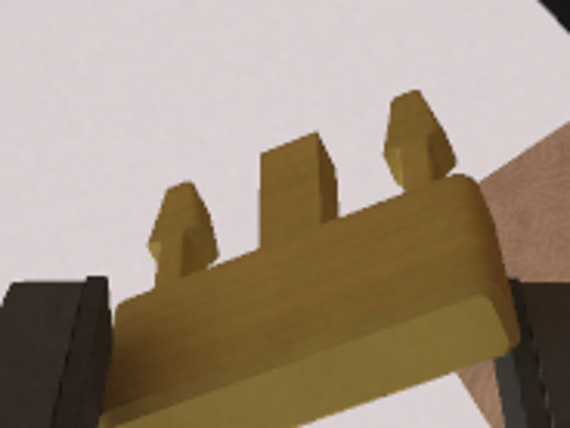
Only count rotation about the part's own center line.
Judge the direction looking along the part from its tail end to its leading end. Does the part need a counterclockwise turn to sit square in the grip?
no

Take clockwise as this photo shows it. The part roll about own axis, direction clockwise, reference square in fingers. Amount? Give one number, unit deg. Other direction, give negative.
-24
